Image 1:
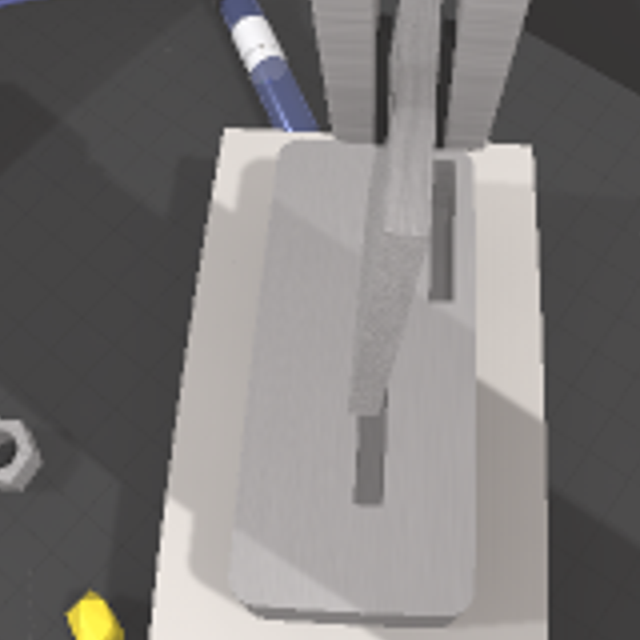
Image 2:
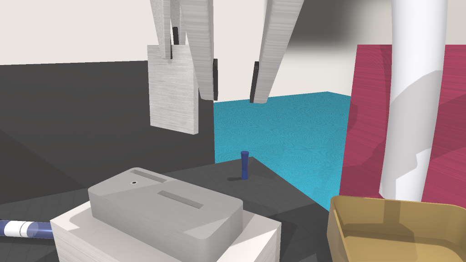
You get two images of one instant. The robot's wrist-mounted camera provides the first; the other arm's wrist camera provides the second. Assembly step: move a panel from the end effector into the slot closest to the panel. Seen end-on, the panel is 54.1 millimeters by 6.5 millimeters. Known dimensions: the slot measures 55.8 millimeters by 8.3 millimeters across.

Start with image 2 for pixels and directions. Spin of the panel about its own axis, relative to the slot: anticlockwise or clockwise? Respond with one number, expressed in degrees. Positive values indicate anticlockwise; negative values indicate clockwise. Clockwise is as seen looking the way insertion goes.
-1
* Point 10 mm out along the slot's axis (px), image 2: (179, 190)
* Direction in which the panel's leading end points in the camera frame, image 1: [-0.12, 0.51, 0.85]
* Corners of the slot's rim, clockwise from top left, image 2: (156, 193), (162, 190), (204, 204), (199, 208)
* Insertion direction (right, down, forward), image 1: [-0.05, 0.52, 0.85]
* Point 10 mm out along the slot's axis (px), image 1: (373, 403)
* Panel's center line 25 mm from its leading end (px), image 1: (383, 246)
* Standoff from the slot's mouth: 74.4 mm
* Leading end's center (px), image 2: (173, 129)
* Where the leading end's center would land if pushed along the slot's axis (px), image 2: (178, 199)
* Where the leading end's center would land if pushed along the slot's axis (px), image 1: (366, 415)
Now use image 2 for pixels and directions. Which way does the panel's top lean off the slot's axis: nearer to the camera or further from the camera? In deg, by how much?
3 degrees further
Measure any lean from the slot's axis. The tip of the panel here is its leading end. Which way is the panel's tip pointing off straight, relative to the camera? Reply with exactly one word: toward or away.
toward
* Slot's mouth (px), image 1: (372, 415)
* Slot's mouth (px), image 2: (179, 198)
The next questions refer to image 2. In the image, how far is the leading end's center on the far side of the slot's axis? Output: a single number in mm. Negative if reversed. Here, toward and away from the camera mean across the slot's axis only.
-1.5
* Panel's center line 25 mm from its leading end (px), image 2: (172, 102)
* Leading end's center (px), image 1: (372, 302)
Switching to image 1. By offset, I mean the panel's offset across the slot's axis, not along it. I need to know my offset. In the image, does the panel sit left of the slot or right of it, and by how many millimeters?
Left of it, 1.9 mm
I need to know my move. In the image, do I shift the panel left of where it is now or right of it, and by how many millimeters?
Right of it, 1.9 mm
